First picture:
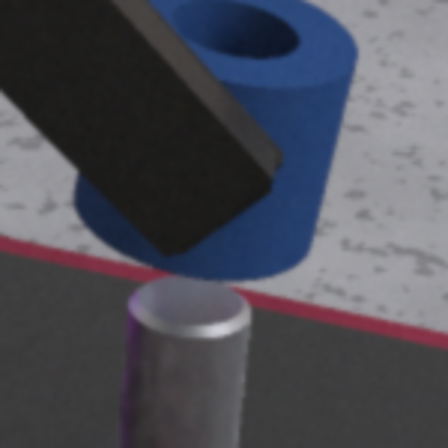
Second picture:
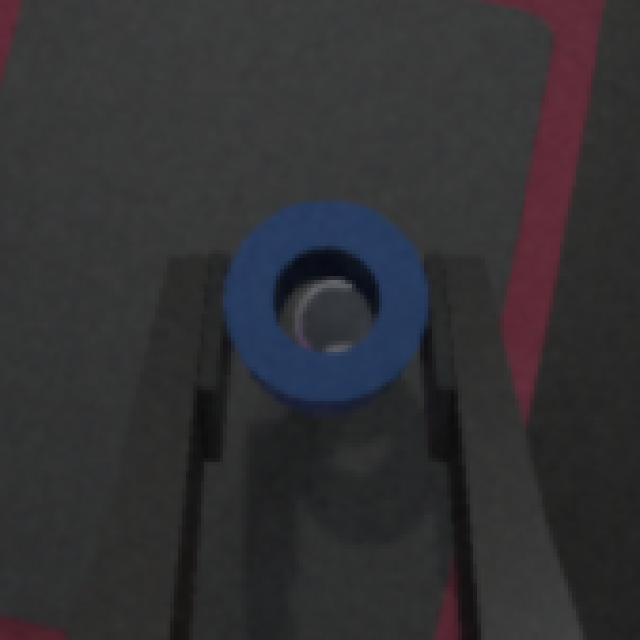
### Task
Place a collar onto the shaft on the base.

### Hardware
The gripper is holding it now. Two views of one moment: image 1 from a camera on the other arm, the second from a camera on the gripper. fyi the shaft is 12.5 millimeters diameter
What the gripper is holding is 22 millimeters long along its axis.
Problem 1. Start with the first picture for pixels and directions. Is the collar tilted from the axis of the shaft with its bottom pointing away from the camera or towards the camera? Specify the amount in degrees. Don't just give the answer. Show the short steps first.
If it were straight, the collar would be seen about 63° from end-on
It's seen about 62° from end-on
Its rear end leans 63 - 62 = 1° towards the camera, so its bottom points away from the camera
Answer: 1° away
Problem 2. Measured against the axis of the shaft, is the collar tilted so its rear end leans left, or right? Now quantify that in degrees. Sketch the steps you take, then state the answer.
Bottom at (192, 219)
20 mm back along its center line: (232, 44)
If it were straight, that would be at (209, 38)
The difference has a component of 23.2 px right
At about 10.16 px/mm, that's 23.2 / 10.16 = 2.3 mm
Its rear end leans asin(2.3 / 20) = 7° that way, so its bottom points left
Answer: 7° right
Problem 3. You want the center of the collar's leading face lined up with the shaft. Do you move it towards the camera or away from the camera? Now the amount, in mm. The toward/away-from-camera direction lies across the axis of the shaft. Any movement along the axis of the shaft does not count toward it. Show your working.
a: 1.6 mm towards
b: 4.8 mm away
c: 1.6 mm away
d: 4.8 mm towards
Bottom at (192, 219), shaft at (190, 300)
Gap along the axis ≈ 8.3 mm
Pushed straight on, it lands at (185, 292)
Its miss has a component of 7.4 px away from the camera
Scale that way ≈ 4.64 px/mm
Offset = 7.4 / 4.64 = 1.6 mm
Answer: a
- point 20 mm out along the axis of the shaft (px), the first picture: (207, 122)
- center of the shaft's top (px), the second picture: (337, 322)
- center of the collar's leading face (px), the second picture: (326, 325)
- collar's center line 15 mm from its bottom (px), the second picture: (326, 308)
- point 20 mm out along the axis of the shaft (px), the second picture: (337, 317)
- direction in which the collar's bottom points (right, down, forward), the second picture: [0.00, 0.14, 0.99]
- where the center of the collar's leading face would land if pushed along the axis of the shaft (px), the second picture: (327, 327)
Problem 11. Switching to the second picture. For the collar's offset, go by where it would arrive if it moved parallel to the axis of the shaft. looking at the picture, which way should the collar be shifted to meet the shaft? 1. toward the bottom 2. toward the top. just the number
2
